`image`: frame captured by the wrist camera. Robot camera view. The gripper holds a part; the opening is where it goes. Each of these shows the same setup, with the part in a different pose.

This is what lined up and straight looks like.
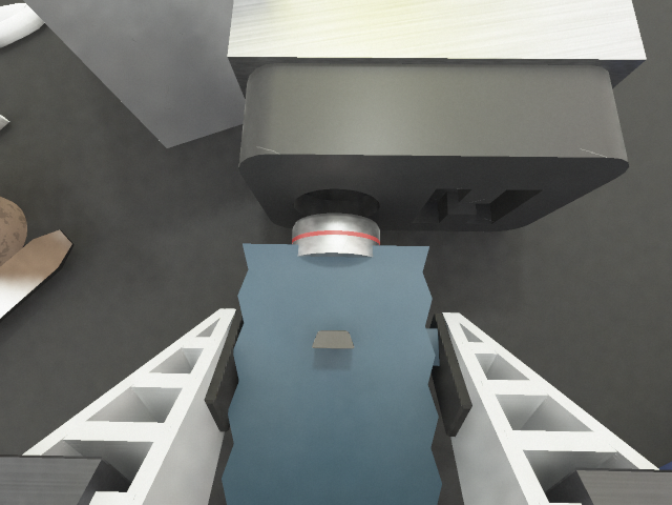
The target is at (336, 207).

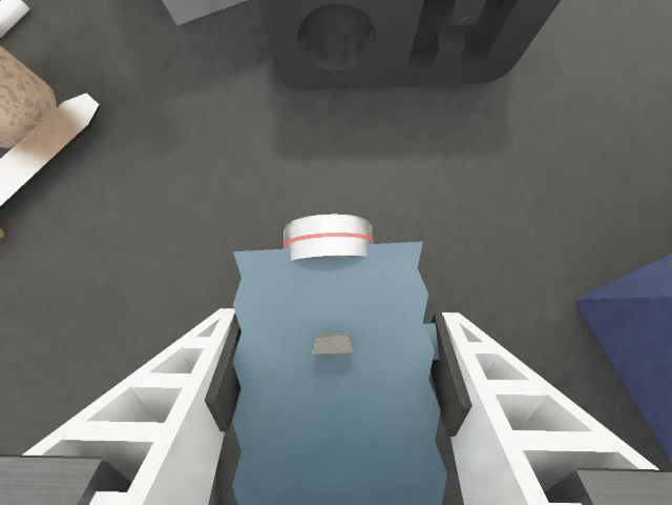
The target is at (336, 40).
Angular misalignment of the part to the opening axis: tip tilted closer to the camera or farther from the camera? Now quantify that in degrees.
0.0 degrees

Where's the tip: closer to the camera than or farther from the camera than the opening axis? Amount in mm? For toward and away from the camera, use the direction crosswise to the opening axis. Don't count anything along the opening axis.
closer, 1 mm
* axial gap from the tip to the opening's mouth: 61 mm

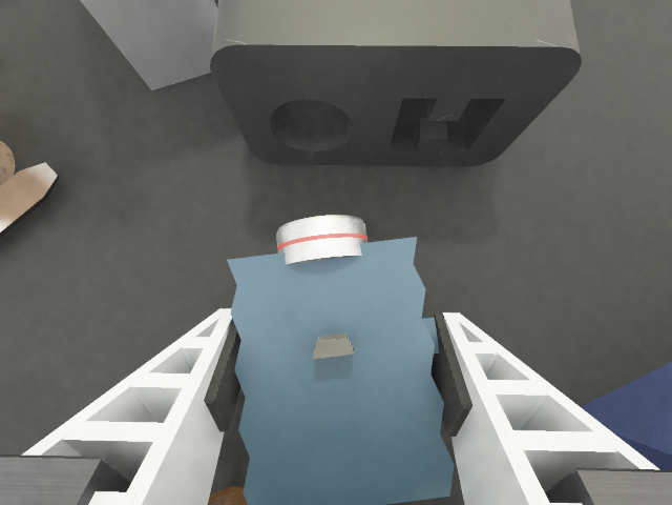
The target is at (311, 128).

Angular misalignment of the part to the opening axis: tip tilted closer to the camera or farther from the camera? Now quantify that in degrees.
closer, 4.2 degrees
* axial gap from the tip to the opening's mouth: 31 mm

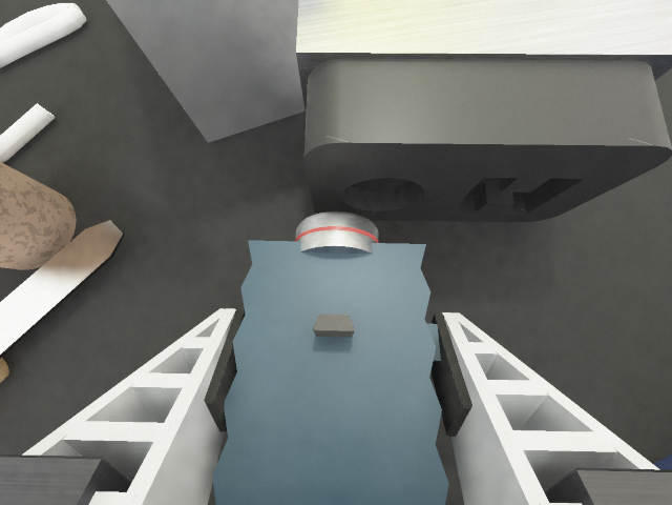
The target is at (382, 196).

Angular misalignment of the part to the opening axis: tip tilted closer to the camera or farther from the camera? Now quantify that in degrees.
farther, 9.7 degrees

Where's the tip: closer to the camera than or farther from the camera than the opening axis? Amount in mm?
0 mm
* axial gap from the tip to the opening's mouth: 11 mm

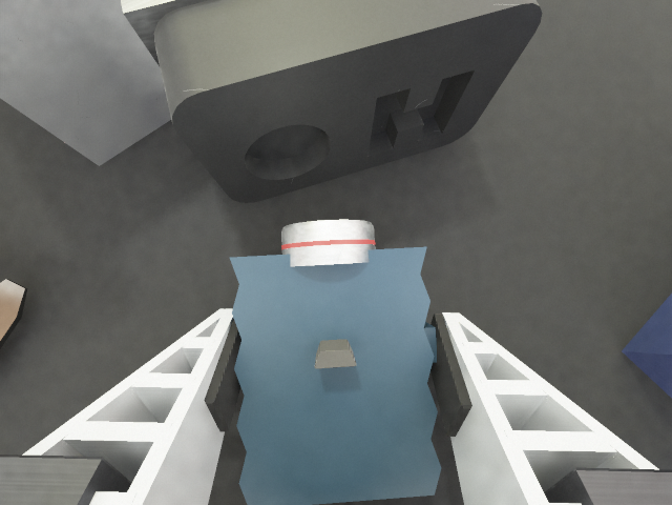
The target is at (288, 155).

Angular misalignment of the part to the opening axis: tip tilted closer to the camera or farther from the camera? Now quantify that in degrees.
closer, 12.1 degrees

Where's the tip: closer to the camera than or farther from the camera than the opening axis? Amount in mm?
farther, 1 mm
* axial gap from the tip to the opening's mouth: 23 mm

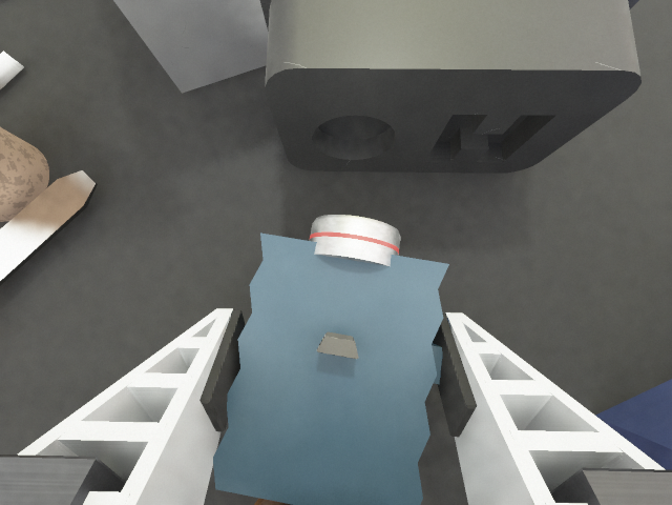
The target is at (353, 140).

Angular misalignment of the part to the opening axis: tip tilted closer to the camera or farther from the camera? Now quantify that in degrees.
closer, 0.4 degrees

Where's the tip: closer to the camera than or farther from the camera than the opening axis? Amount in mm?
closer, 2 mm
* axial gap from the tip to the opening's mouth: 27 mm

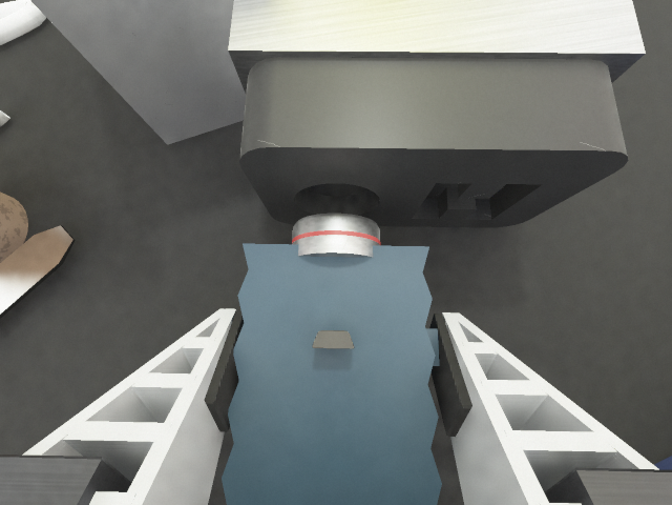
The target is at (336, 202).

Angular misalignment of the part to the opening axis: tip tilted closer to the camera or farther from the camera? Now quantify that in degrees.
0.0 degrees

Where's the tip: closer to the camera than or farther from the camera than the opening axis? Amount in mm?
0 mm
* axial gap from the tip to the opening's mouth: 8 mm

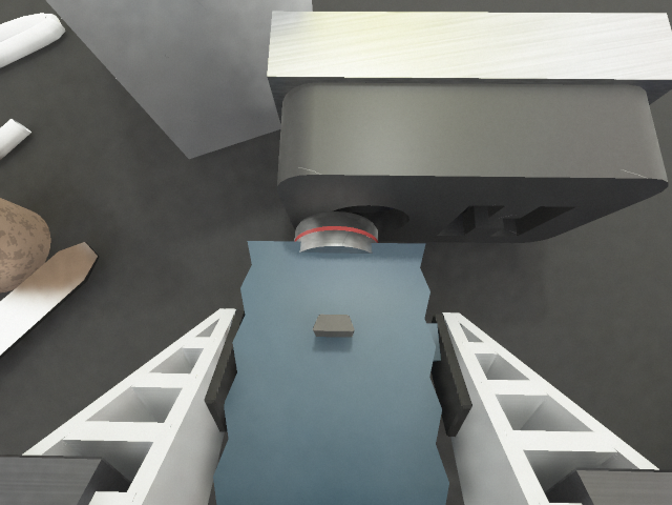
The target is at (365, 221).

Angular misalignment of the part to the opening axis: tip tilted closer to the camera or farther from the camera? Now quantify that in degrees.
farther, 9.5 degrees

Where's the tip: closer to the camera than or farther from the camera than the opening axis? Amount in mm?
farther, 3 mm
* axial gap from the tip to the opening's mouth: 2 mm
